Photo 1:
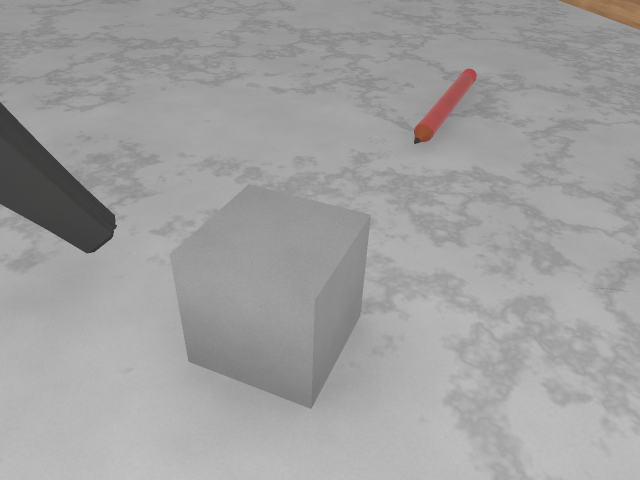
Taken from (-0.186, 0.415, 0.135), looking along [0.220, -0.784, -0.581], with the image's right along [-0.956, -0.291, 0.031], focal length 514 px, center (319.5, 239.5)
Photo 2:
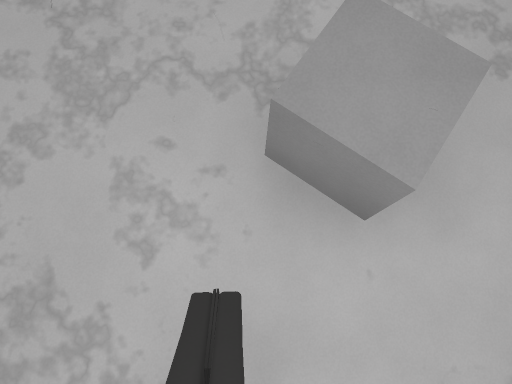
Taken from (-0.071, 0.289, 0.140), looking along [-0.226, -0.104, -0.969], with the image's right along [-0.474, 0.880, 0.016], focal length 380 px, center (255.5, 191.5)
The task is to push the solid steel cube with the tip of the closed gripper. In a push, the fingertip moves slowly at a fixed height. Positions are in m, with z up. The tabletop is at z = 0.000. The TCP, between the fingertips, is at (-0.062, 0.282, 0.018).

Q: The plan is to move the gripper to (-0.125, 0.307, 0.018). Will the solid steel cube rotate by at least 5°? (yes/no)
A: yes
